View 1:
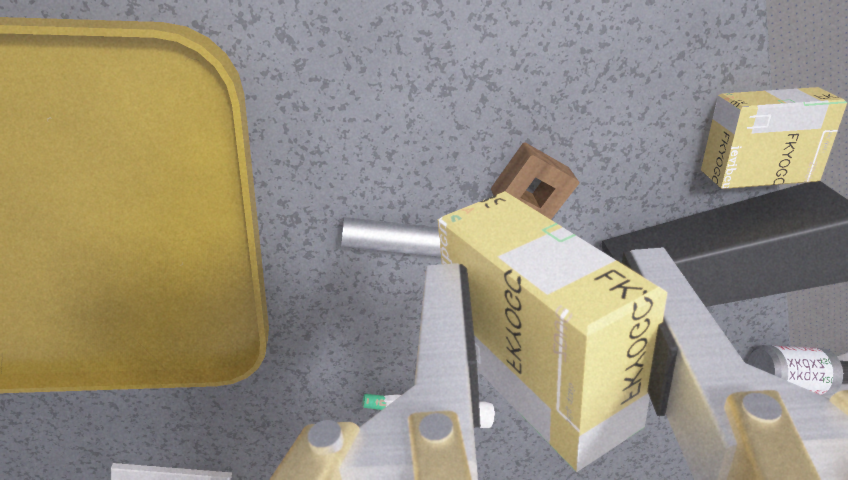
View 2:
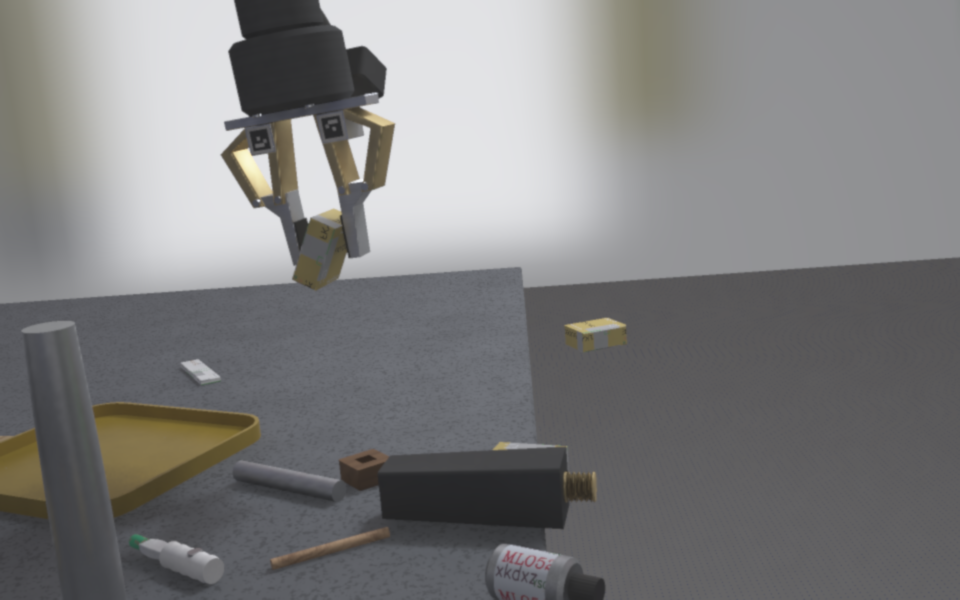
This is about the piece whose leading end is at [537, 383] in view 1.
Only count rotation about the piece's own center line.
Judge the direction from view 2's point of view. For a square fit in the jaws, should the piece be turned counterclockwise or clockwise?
Counterclockwise
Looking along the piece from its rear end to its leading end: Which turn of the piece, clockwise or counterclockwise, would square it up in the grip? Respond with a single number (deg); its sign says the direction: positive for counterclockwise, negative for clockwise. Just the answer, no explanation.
-31
